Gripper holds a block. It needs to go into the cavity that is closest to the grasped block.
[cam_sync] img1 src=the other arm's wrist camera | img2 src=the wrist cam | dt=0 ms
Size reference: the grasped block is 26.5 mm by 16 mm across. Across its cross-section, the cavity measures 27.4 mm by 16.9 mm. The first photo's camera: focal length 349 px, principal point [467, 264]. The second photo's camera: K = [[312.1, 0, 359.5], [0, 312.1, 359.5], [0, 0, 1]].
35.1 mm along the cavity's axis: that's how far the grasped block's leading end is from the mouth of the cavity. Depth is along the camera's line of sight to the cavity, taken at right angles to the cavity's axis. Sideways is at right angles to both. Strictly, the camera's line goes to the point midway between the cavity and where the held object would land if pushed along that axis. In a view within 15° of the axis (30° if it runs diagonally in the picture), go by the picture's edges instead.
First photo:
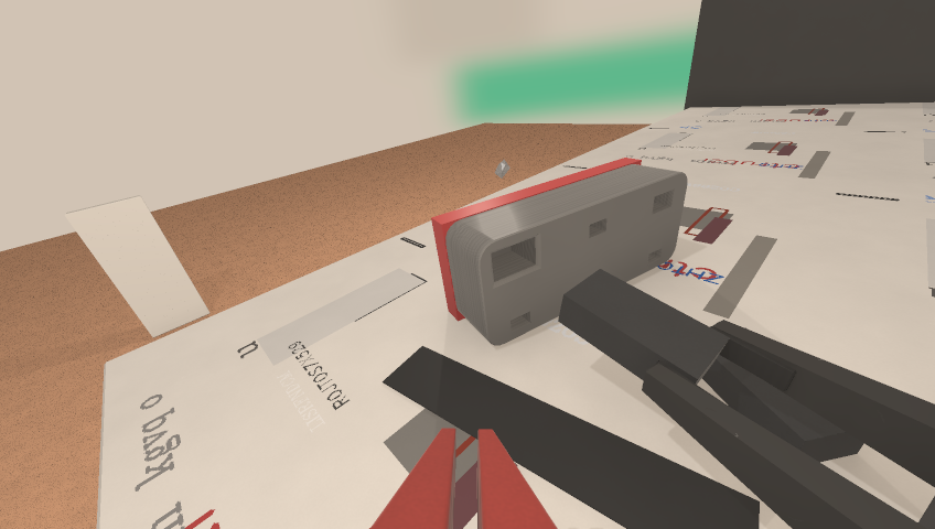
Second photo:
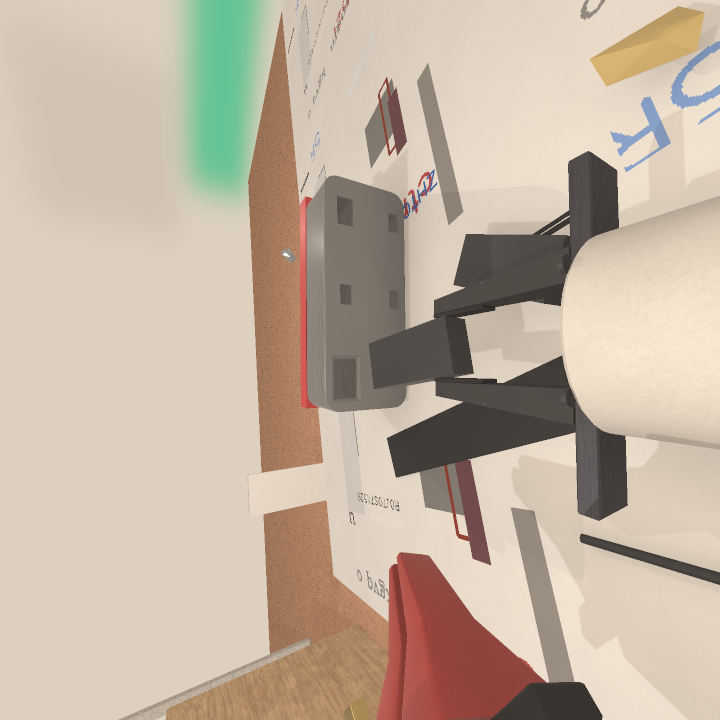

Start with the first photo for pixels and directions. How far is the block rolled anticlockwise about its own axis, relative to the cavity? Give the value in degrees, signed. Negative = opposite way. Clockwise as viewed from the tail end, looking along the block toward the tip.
0.0
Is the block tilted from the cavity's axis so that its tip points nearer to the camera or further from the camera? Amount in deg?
14.4 deg nearer
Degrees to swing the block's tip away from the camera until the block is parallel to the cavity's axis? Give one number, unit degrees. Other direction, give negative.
14.4
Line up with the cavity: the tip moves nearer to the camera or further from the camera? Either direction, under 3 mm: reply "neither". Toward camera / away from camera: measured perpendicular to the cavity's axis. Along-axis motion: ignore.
nearer
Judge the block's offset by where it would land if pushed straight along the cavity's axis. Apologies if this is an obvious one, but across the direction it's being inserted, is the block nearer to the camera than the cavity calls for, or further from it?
further
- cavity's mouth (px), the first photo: [517, 260]
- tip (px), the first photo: [579, 294]
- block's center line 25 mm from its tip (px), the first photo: [630, 326]
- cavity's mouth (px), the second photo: [346, 378]
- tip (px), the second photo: [381, 366]
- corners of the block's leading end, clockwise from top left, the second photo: [368, 343], [388, 345], [393, 388], [373, 389]
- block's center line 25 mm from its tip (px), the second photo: [413, 357]
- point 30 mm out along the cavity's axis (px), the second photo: [368, 379]
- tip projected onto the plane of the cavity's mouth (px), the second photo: [354, 366]
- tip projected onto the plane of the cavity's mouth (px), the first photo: [530, 265]
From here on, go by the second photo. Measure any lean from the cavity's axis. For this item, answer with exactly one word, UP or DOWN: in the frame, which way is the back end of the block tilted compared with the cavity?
UP
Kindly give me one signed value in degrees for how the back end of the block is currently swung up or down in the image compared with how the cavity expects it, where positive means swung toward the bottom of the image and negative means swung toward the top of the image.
-10.2°
